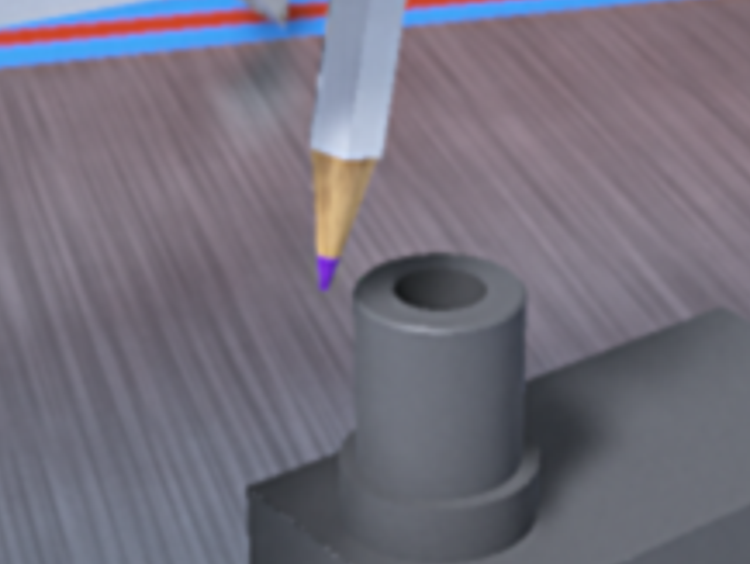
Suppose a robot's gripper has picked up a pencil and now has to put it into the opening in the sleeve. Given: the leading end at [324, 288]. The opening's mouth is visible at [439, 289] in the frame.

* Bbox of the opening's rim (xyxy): [392, 268, 487, 311]
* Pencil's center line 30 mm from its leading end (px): [363, 27]
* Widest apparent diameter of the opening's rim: 95 px
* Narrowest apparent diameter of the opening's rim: 43 px
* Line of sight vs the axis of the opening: 63.2°
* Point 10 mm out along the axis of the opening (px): [440, 208]
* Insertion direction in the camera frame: [-0.01, 0.87, 0.49]
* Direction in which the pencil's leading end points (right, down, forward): [-0.16, 0.89, 0.43]
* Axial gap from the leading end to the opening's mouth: 2.8 mm
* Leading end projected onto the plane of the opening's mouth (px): [324, 311]
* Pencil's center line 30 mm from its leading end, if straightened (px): [318, 29]
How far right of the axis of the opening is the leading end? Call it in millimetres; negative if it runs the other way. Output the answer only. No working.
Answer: -12.9
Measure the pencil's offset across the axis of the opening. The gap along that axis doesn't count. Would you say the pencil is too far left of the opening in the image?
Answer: Yes
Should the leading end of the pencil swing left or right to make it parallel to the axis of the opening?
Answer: Right
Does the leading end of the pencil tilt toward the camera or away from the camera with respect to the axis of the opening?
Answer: Toward
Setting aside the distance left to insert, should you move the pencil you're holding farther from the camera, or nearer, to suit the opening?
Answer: Farther
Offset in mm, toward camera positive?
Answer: 5.3 mm
